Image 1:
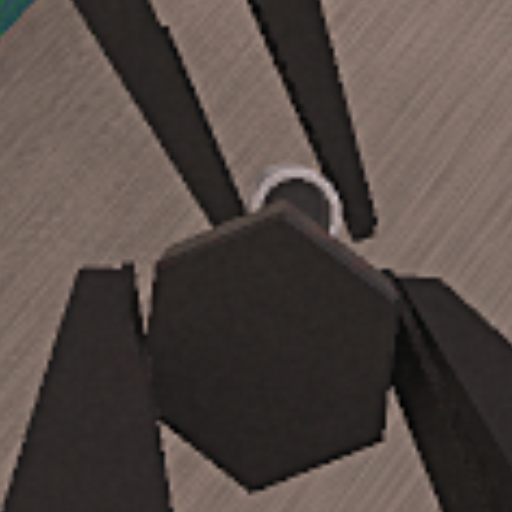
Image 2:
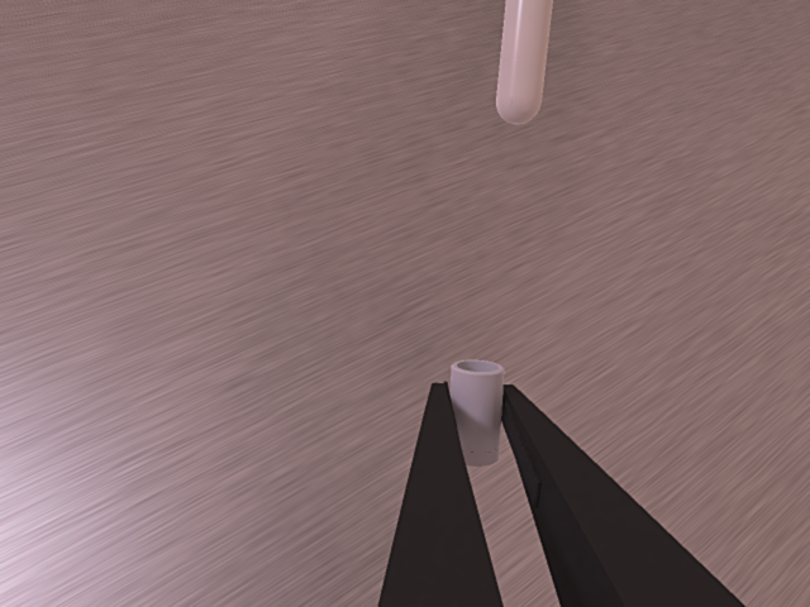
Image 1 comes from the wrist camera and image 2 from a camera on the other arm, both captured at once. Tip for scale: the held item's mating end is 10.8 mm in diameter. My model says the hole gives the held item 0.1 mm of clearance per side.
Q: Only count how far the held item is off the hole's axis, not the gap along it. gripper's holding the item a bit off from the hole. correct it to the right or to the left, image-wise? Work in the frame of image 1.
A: to the right
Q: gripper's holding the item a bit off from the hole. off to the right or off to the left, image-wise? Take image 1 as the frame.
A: to the left
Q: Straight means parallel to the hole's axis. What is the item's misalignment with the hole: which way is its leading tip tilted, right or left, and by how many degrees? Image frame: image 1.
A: Right, 3 degrees
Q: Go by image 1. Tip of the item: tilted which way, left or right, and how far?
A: 3° to the right
